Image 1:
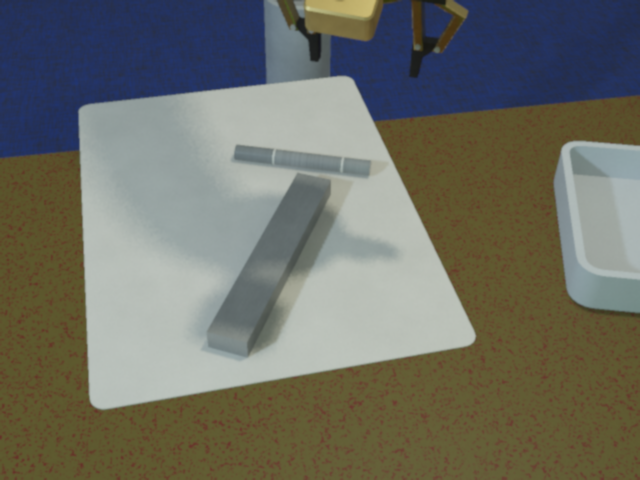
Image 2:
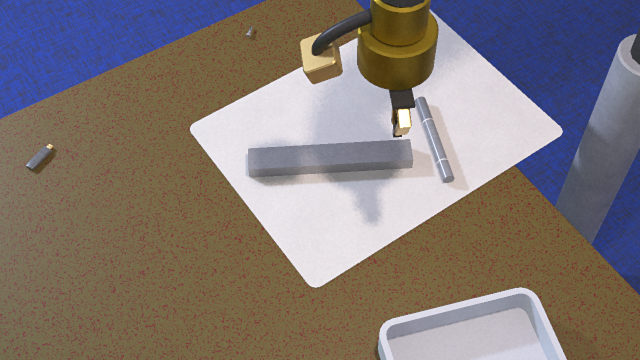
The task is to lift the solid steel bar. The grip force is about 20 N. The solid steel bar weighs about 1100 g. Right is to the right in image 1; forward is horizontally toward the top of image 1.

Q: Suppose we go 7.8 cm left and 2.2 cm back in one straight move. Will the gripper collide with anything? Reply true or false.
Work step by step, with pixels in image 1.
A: Path of the gripper's tip: [364, 66] to [266, 79]
Height above the table: 17.6 cm to 17.6 cm
Nothing is in the way.
Answer: false
